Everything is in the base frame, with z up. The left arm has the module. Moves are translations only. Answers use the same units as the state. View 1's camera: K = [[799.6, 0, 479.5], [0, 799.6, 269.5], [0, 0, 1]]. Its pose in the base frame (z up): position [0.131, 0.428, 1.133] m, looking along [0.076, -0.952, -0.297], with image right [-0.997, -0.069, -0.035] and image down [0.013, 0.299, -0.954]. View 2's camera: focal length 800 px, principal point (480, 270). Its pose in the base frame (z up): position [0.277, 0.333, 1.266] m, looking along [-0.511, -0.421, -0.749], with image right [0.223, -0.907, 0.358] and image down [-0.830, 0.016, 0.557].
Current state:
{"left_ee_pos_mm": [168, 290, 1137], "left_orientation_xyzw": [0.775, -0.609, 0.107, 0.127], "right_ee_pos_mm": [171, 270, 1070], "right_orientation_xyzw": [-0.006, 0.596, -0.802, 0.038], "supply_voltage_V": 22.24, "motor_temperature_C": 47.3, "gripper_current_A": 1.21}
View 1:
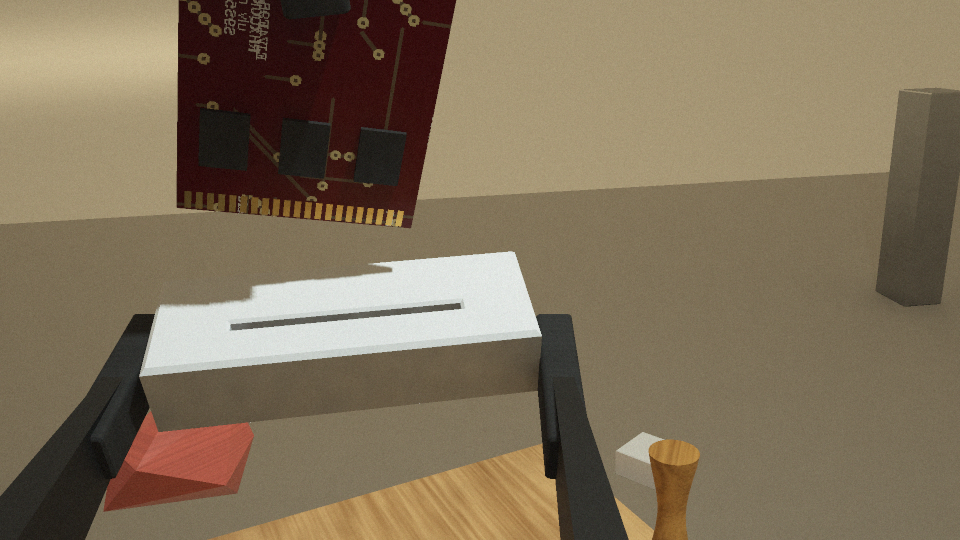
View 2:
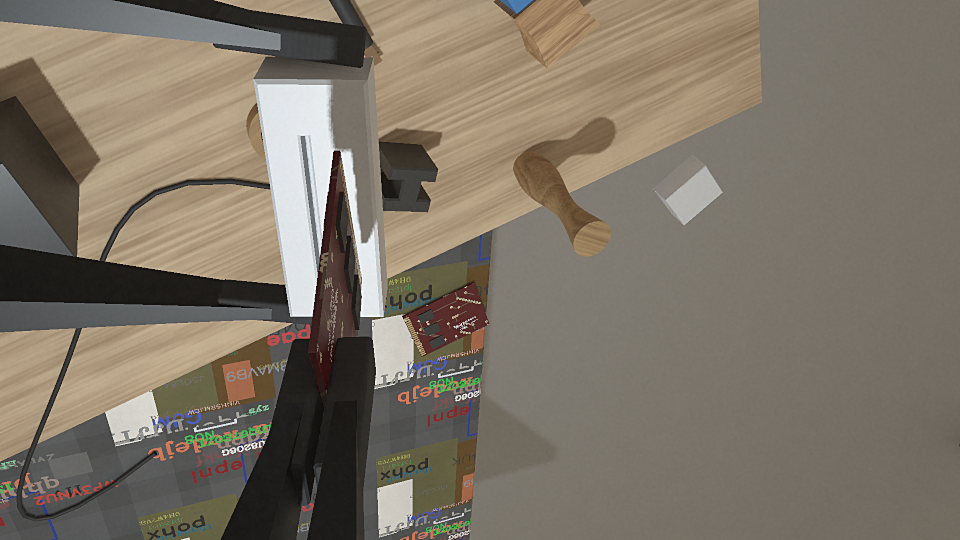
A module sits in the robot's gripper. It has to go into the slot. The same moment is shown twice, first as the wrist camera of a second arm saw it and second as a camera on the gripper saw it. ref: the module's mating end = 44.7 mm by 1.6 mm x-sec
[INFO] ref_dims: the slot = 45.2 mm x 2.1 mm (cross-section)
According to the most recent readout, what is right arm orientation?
[-0.006, 0.596, -0.802, 0.038]
